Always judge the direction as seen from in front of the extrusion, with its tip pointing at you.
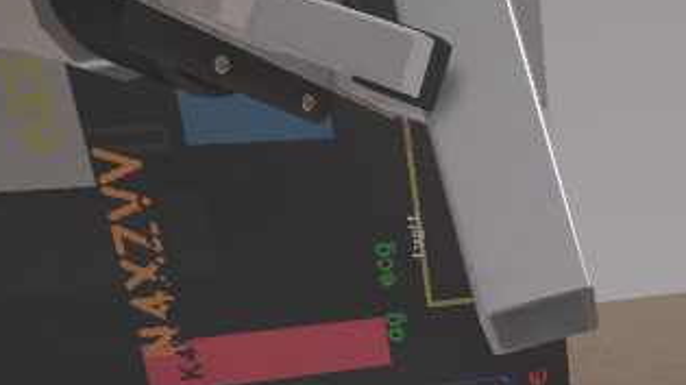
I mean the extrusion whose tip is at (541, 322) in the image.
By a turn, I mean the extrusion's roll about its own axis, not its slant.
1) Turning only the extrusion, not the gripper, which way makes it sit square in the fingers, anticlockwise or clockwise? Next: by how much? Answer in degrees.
anticlockwise, 27.6 degrees
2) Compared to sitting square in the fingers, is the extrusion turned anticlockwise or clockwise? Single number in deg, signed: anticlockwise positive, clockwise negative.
-27.6
